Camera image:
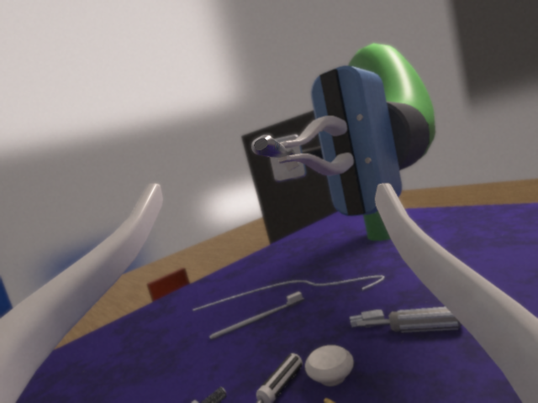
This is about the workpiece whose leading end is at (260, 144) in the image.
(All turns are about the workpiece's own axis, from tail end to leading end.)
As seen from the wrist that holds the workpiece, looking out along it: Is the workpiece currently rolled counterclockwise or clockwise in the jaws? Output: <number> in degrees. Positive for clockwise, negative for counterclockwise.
16
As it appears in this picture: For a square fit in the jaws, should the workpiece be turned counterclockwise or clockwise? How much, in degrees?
Clockwise, 16°
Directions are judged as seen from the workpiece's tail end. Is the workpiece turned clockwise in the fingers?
Yes
